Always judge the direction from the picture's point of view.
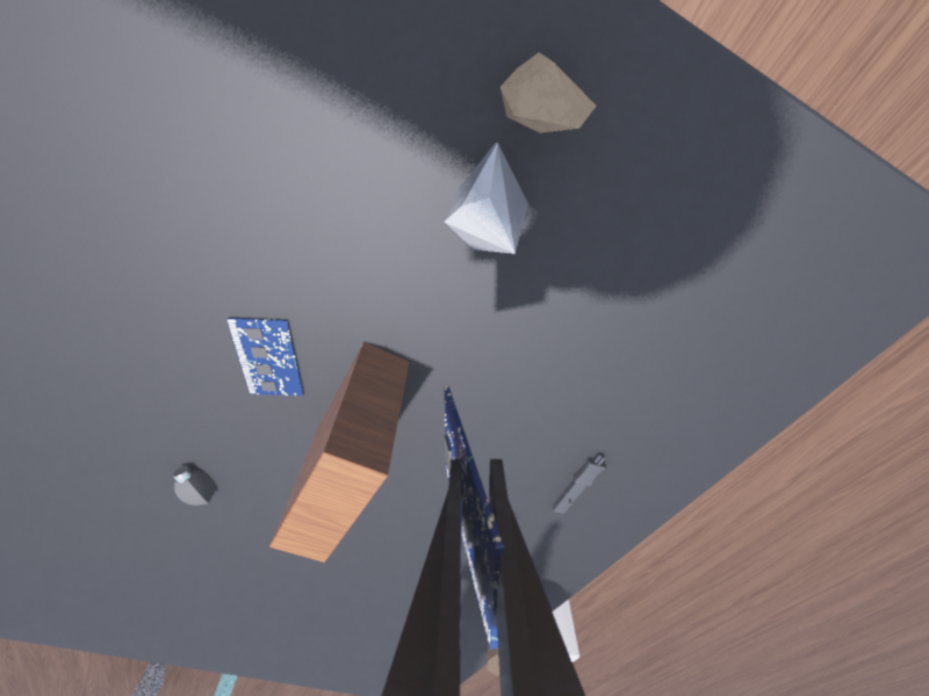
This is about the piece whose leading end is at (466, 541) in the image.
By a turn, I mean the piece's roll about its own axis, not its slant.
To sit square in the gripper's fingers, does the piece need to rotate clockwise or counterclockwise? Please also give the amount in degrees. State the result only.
12° clockwise
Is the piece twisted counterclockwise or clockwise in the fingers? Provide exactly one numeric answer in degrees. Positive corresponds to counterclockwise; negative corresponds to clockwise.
12
